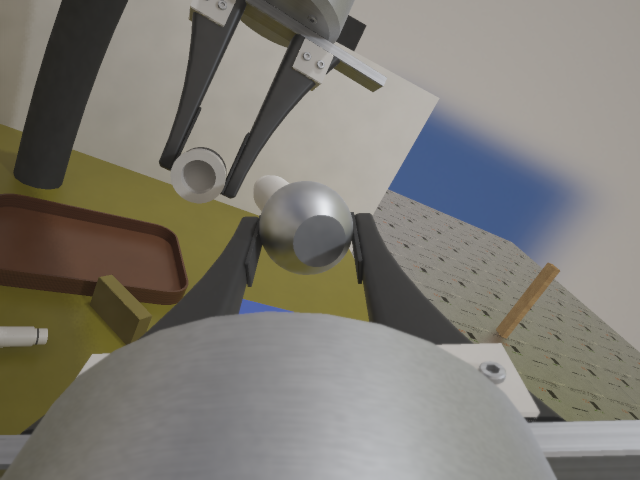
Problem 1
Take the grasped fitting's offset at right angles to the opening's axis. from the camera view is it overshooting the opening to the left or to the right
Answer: to the right
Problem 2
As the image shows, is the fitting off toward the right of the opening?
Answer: Yes
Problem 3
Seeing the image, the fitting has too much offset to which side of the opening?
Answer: The right
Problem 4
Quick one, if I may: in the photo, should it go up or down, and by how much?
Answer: Up, 5.2 mm
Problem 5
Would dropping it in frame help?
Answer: No
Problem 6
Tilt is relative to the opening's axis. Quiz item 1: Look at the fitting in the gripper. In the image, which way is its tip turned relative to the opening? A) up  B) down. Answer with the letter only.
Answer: A
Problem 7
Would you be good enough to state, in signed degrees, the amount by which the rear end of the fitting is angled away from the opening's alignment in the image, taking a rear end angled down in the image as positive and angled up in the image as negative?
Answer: +2.2°
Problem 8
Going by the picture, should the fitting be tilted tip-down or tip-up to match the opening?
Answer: tip-down
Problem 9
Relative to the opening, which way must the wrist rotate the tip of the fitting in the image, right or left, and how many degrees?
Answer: Right, 6.9 degrees
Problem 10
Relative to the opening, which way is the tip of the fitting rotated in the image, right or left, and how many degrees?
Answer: Left, 6.9 degrees
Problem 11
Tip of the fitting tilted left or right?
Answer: Left
